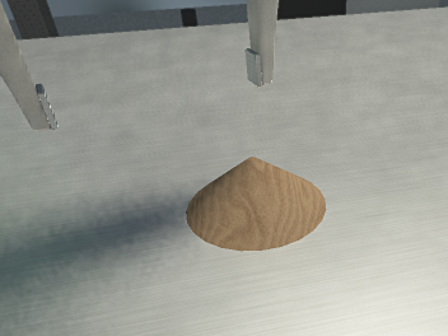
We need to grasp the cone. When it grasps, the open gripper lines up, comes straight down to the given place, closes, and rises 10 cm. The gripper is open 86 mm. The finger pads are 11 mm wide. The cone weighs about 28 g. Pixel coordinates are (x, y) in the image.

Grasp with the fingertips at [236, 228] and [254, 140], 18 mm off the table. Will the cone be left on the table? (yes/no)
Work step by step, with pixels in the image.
Way in: clear.
The fingers overlap it by 11 mm from their tips.
They meet a corner or a slope.
That's too steep for friction to hold.
Answer: yes
